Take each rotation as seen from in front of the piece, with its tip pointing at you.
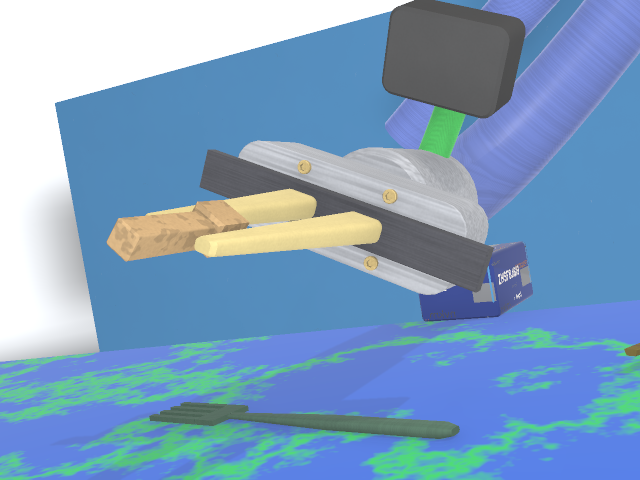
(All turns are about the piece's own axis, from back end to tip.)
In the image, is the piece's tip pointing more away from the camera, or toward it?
Toward
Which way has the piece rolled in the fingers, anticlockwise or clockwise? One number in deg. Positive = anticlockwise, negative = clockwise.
-17
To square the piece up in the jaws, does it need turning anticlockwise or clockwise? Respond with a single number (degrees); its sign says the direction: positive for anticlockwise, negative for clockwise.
17
